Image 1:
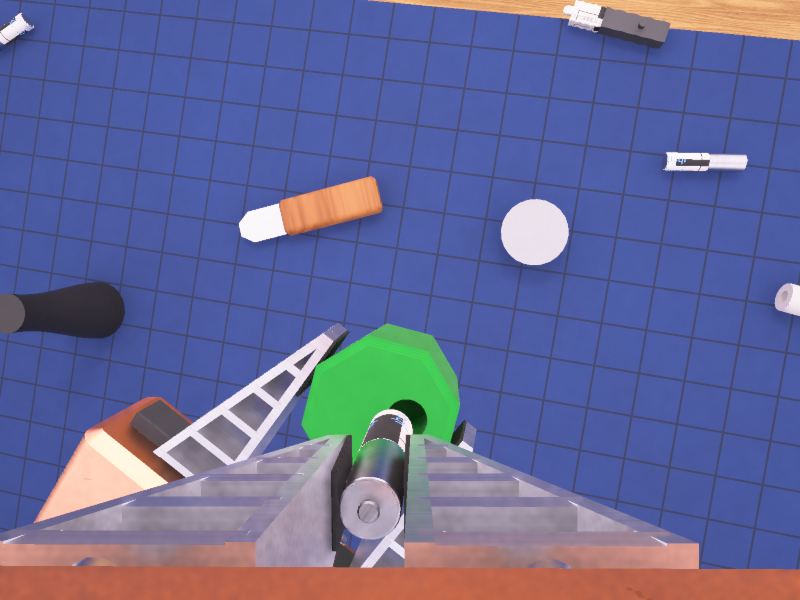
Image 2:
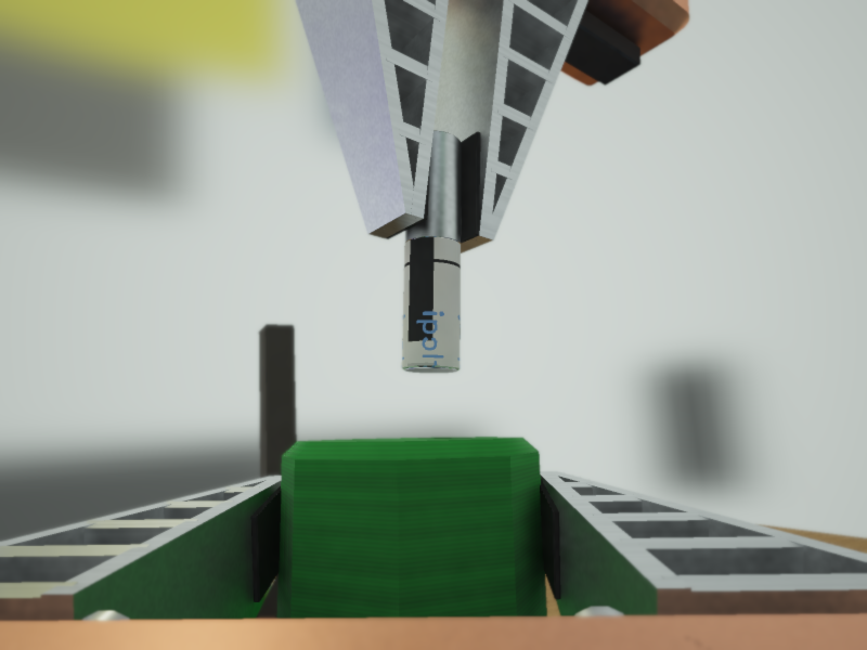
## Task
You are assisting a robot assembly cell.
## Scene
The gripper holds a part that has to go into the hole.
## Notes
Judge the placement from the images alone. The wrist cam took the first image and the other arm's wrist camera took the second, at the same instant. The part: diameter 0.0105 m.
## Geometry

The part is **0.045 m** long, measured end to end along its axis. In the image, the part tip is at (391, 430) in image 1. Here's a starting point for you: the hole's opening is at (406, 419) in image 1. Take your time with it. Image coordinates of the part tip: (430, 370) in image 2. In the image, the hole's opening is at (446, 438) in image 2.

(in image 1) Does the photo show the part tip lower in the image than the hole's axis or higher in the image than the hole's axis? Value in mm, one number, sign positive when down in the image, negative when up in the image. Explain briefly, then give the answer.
Tip at (391, 430), hole at (406, 419)
Gap along the axis ≈ 11.9 mm
Pushed straight in, it lands at (395, 418)
Its miss has a component of 1.6 px up in the image
Scale that way ≈ 3.73 px/mm
Offset = 1.6 / 3.73 = 0.4 mm
So: -0.4
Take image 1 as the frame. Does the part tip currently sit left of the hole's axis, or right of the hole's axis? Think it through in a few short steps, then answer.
Tip at (391, 430), hole at (406, 419)
Gap along the axis ≈ 11.9 mm
Pushed straight in, it lands at (395, 418)
Its miss has a component of 10.8 px left
Scale that way ≈ 3.74 px/mm
Offset = 10.8 / 3.74 = 2.9 mm
So: left
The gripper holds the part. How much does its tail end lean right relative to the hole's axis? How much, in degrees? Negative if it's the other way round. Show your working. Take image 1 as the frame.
Tip at (391, 430)
30 mm back along its center line: (378, 476)
If it were straight, that would be at (374, 473)
The difference has a component of 3.6 px right
At about 5.27 px/mm, that's 3.6 / 5.27 = 0.7 mm
Its tail end leans asin(0.7 / 30) = 1° that way, so its tip points left
So: +1
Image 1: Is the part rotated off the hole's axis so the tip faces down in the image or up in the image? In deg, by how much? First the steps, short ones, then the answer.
Tip at (391, 430)
30 mm back along its center line: (378, 476)
If it were straight, that would be at (374, 473)
The difference has a component of 3.4 px down in the image
At about 5.25 px/mm, that's 3.4 / 5.25 = 0.6 mm
Its tail end leans asin(0.6 / 30) = 1° that way, so its tip points up in the image
So: 1° up
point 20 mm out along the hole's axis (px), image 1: (400, 441)
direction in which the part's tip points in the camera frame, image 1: [0.06, -0.05, 1.00]
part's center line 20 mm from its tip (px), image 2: (432, 263)
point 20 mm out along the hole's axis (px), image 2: (444, 327)
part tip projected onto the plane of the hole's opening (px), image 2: (431, 438)
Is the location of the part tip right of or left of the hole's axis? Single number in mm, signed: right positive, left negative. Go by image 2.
-2.6
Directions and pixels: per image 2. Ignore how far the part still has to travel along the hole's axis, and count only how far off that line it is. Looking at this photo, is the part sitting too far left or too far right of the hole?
It's sitting too far left.
